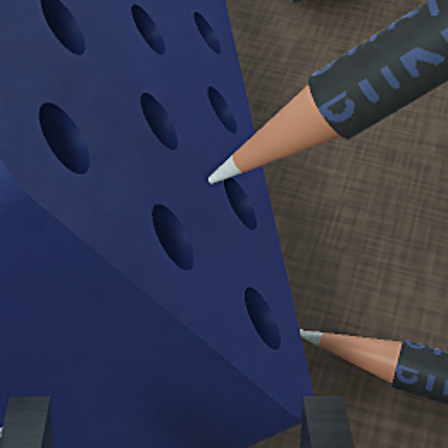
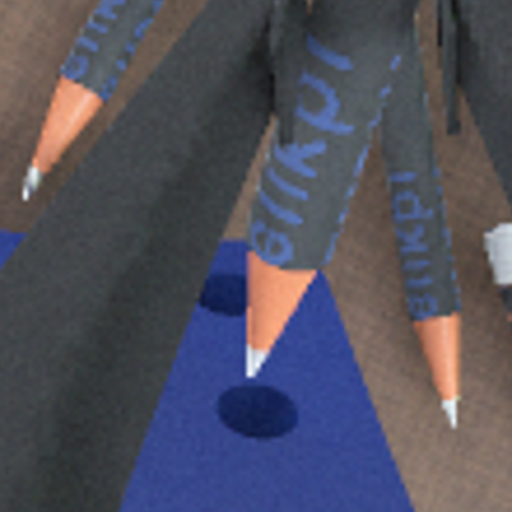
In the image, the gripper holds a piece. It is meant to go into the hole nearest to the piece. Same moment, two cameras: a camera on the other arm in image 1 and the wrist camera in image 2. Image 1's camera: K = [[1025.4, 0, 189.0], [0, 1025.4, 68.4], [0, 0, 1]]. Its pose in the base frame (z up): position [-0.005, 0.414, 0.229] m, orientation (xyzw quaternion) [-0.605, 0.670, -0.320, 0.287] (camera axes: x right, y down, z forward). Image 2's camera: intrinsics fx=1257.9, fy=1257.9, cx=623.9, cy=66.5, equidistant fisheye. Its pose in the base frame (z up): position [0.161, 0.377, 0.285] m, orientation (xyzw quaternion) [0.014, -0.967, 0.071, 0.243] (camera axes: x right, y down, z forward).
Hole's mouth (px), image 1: [173, 236]
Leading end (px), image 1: [210, 180]
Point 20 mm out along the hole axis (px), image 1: [266, 186]
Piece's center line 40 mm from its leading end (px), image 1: [397, 65]
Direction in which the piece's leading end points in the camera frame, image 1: [-0.75, 0.51, 0.41]
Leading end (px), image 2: [250, 374]
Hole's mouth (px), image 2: [257, 410]
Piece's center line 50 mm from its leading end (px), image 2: [331, 103]
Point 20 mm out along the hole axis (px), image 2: [271, 310]
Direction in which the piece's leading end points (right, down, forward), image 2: [-0.37, 0.82, 0.43]
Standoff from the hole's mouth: 11.7 mm
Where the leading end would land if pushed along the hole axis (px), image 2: [243, 431]
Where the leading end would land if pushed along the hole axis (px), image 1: [156, 210]
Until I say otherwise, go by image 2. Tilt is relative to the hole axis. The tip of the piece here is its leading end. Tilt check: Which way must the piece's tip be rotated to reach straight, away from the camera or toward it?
The tip must be rotated 6° toward the camera.
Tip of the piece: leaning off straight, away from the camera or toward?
Away
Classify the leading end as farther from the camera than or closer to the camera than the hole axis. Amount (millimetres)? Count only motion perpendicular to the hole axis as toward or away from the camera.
Closer, 5.4 mm
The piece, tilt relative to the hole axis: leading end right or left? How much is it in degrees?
Left, 6°
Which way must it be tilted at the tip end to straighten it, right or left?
right
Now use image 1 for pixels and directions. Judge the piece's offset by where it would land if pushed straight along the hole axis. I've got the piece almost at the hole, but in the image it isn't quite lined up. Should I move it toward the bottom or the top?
bottom
